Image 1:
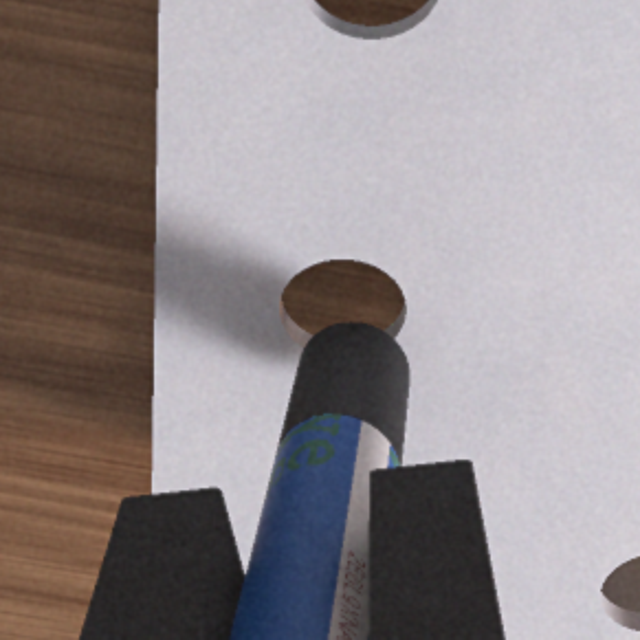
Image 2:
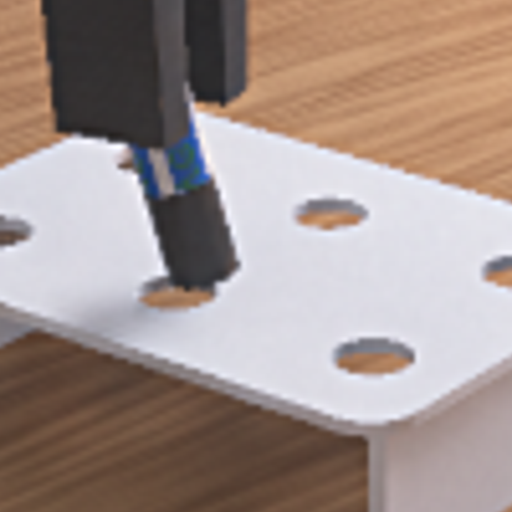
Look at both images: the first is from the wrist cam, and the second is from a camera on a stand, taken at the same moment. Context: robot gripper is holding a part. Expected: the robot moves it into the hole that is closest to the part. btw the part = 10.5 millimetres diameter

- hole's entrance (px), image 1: (342, 309)
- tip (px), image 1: (354, 371)
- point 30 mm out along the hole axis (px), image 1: (332, 603)
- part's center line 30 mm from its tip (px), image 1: (313, 609)
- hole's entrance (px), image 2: (176, 292)
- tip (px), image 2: (205, 276)
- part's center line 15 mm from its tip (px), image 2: (177, 180)
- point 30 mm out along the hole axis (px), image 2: (167, 96)
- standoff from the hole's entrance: 0.3 cm
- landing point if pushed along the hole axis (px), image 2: (206, 296)
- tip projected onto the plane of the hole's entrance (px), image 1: (355, 346)

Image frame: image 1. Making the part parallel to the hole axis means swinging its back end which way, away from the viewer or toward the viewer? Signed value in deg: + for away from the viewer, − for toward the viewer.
13

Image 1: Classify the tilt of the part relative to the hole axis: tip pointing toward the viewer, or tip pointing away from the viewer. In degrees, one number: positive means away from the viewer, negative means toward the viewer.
13

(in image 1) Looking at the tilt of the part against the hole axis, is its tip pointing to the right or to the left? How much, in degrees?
right, 5 deg

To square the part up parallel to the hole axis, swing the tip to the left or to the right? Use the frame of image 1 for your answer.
left

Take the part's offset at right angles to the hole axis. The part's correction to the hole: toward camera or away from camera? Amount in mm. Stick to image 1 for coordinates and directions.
Toward camera, 4 mm.

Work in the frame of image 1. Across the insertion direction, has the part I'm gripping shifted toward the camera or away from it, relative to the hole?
It has shifted away from the camera.

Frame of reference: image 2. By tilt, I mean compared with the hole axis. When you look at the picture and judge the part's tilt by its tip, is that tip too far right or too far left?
The tip is too far right.

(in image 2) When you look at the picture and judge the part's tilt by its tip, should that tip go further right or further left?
The tip should go further left.
